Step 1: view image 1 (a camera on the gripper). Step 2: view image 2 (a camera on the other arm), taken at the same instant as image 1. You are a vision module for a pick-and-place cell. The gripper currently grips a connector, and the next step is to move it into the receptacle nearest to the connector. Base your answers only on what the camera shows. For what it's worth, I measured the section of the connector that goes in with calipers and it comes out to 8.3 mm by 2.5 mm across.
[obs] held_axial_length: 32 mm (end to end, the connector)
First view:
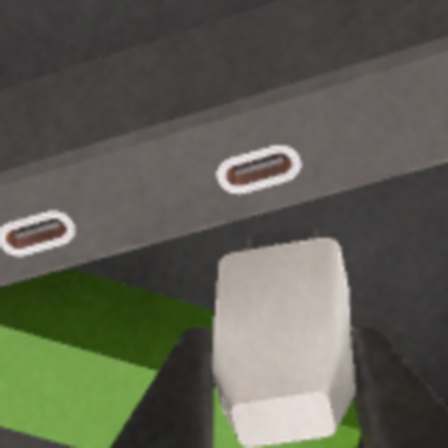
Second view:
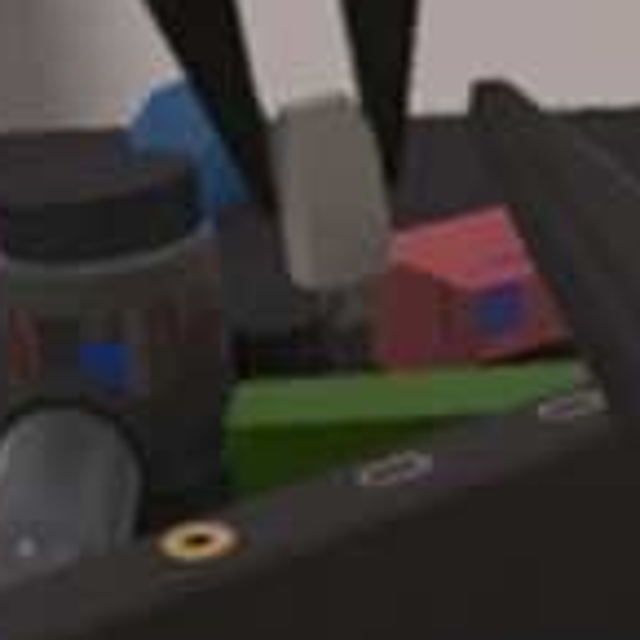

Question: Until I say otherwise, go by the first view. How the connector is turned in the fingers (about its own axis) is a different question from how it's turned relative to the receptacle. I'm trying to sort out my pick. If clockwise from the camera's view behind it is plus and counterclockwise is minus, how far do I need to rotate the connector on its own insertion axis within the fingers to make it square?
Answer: 13°
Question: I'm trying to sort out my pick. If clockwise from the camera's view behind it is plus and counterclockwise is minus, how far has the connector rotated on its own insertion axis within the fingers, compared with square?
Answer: -13°
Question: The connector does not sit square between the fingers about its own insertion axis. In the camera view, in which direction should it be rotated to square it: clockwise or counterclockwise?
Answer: Clockwise
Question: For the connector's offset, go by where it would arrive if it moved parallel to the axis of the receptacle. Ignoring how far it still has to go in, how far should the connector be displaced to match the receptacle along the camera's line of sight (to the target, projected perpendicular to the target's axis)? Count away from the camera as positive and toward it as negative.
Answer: +5 mm
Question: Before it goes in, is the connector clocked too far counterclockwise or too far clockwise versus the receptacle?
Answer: clockwise
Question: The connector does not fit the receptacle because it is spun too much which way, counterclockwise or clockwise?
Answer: clockwise
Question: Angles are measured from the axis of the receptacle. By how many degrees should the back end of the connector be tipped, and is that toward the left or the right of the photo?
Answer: 2°, toward the left.
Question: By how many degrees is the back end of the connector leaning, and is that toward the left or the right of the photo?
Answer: 2°, toward the right.
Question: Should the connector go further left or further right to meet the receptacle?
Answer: left
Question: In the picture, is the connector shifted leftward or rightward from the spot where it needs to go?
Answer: It's shifted rightward.
